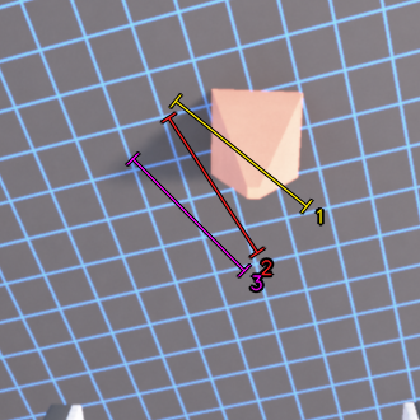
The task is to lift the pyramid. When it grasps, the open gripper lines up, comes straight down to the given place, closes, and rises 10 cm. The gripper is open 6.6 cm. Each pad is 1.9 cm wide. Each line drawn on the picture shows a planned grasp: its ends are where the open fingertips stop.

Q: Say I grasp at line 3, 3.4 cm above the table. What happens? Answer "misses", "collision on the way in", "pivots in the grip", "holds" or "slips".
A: misses
